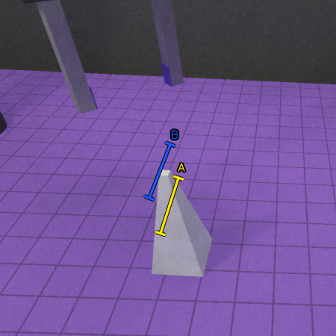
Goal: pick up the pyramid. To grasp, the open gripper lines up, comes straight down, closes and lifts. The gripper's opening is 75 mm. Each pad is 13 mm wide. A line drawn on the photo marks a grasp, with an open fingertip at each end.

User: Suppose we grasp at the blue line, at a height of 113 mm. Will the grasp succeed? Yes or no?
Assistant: No
